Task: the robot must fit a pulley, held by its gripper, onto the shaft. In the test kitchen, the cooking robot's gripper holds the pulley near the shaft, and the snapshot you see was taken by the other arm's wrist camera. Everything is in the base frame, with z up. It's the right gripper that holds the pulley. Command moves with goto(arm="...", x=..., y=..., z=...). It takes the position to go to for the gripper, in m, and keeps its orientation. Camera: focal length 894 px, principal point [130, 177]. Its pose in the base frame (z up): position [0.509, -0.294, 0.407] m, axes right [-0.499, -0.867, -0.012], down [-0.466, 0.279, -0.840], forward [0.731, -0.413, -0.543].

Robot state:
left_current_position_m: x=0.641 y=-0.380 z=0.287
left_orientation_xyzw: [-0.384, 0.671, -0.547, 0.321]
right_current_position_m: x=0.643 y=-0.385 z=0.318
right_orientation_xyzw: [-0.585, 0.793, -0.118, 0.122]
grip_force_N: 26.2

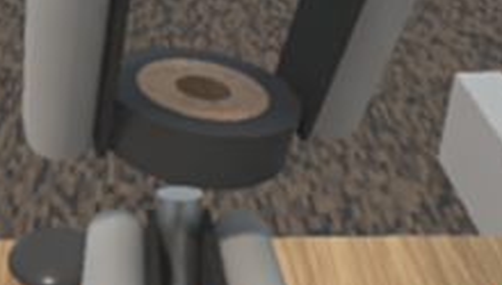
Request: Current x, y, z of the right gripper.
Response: x=0.643 y=-0.385 z=0.318

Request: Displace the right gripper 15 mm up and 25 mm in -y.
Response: goto(arm="right", x=0.643, y=-0.410, z=0.333)
